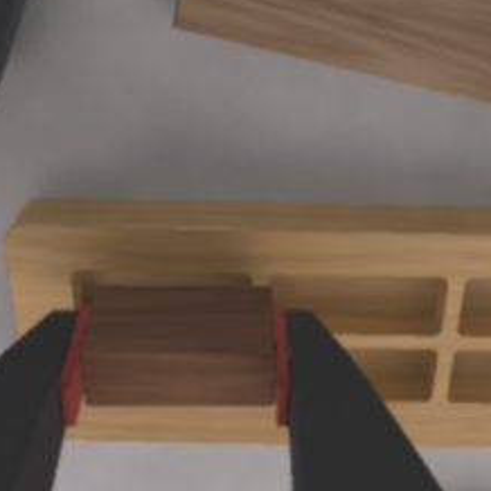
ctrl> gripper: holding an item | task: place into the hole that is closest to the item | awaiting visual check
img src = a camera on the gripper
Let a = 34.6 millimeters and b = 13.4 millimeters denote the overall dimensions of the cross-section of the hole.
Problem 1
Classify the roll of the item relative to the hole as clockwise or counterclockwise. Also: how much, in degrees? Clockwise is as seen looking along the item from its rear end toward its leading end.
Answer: 0°
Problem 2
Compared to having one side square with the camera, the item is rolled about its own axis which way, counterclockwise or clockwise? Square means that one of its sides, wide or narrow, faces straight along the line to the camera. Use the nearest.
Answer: counterclockwise
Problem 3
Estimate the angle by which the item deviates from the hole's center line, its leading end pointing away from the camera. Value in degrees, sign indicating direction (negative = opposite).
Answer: 1
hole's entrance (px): (162, 302)
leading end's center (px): (185, 311)
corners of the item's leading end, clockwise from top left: (96, 284), (272, 285), (271, 337), (101, 336)
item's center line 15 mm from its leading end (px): (181, 355)
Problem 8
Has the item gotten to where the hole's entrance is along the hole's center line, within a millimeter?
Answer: no
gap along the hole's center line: 0.003 m
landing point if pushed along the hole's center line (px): (187, 302)
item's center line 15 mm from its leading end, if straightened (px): (178, 355)
